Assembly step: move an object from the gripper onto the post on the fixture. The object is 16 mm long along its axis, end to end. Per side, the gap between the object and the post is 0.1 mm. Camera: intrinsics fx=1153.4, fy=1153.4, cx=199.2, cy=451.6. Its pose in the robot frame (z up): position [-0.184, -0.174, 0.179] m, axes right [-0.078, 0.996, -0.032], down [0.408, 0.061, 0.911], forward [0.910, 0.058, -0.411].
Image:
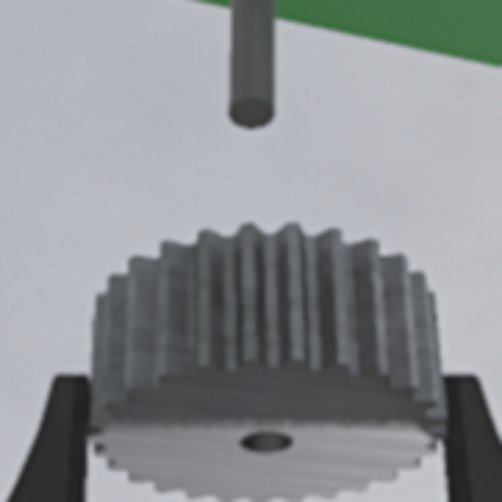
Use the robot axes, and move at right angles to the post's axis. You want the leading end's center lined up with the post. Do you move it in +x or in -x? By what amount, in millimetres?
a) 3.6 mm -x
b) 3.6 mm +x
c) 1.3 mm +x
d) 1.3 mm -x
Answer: a

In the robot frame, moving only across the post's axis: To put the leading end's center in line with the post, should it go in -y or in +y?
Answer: -y

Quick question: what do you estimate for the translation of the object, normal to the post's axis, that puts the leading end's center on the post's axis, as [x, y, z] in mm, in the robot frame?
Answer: [-3.6, -2.2, 0.0]

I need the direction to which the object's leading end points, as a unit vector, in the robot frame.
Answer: [-0.02, -0.03, -1.00]

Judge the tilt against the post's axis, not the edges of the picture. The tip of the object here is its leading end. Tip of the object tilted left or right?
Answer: Left

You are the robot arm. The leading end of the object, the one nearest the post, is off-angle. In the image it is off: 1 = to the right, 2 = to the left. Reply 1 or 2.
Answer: 2

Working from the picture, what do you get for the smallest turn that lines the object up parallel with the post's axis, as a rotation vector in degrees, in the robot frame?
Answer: [2, -1, 0]

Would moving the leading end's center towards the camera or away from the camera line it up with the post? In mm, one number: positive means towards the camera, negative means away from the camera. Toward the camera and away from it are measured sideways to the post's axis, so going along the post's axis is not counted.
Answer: 3.8

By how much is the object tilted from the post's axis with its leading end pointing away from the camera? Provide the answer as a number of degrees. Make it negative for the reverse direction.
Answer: -1

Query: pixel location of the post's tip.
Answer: (251, 113)

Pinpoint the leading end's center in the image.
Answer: (263, 320)

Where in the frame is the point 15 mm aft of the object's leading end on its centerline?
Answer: (266, 437)

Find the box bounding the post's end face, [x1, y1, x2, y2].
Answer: [227, 97, 275, 129]

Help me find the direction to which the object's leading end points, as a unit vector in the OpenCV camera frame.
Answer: [0.00, -0.92, 0.39]

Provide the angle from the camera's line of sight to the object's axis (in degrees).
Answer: 60°

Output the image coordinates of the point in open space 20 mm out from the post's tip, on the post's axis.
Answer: (249, 250)

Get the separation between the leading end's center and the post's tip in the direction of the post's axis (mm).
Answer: 27.1 mm

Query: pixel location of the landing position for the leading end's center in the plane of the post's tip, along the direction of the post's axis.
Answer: (265, 134)
